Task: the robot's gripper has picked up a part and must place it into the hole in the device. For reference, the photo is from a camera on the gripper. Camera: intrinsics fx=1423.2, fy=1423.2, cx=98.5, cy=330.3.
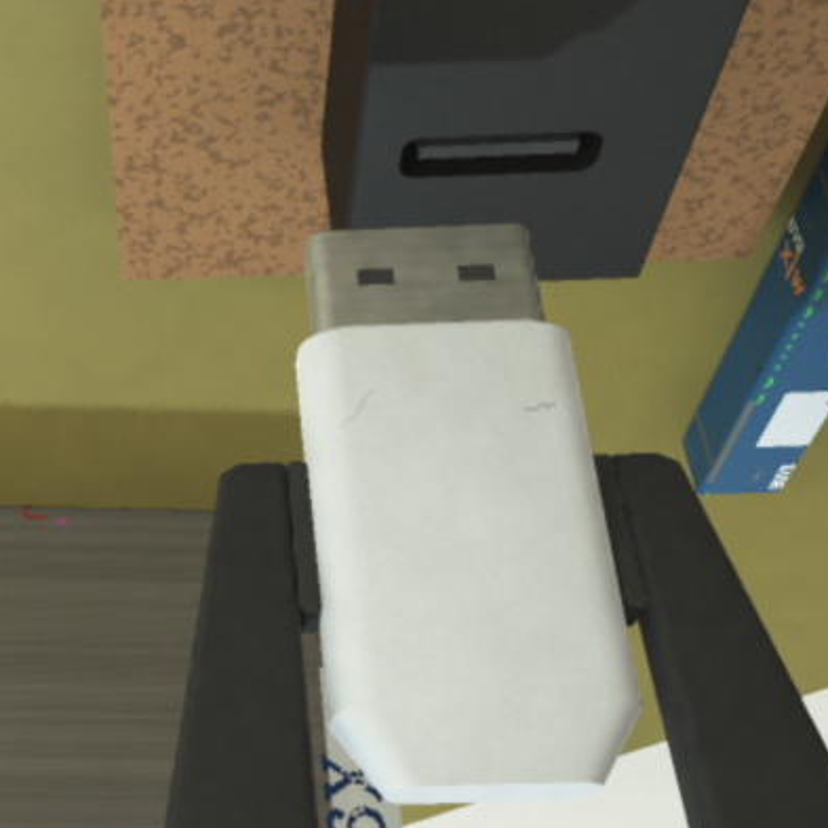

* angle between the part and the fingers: 9 degrees
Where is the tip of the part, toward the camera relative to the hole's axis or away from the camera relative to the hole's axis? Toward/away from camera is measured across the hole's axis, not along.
toward
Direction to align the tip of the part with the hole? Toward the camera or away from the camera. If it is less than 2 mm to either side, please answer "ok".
away
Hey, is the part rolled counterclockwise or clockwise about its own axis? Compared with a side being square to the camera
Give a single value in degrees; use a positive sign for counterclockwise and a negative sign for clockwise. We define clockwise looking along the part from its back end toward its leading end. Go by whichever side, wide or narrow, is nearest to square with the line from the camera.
-12
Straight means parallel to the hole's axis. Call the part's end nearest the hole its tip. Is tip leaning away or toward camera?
toward
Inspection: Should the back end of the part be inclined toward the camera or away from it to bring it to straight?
The back end should be inclined 6° toward the camera.
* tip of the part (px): [414, 243]
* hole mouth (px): [499, 155]
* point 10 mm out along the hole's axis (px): [515, 224]
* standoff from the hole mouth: 0.018 m
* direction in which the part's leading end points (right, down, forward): [-0.01, -0.87, 0.49]
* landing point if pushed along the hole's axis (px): [392, 110]
